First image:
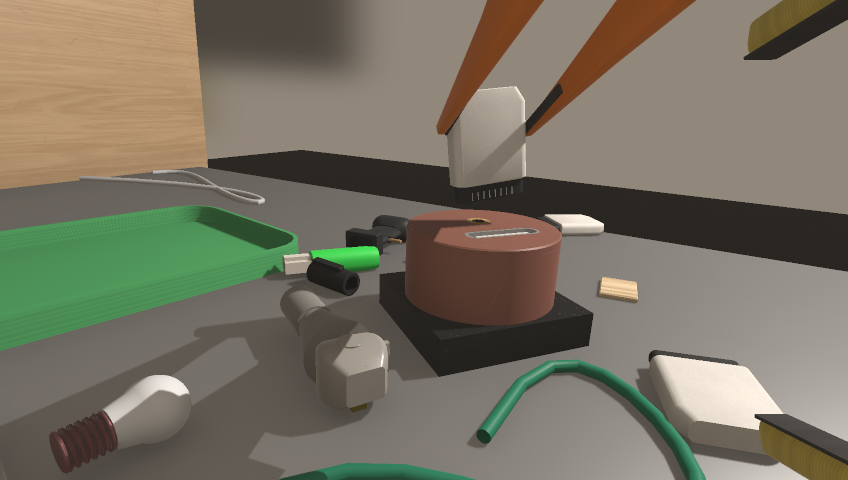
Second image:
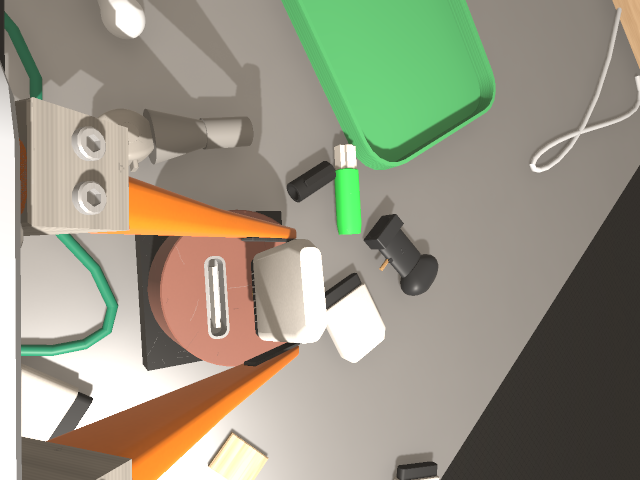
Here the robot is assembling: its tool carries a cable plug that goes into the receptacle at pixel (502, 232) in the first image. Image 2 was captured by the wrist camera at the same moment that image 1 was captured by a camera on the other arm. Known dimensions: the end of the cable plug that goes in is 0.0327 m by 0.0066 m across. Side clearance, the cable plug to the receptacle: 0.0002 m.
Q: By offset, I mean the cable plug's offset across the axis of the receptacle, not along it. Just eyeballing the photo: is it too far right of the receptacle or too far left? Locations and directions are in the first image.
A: It's too far left.
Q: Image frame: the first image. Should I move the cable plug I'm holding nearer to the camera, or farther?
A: I should move it nearer.
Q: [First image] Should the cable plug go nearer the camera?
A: Yes
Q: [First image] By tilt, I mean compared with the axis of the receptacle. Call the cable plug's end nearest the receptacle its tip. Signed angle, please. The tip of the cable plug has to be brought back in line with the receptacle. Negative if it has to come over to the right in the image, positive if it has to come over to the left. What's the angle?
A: 6°
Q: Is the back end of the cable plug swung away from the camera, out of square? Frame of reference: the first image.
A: No
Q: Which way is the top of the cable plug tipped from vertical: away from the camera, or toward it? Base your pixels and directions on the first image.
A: toward
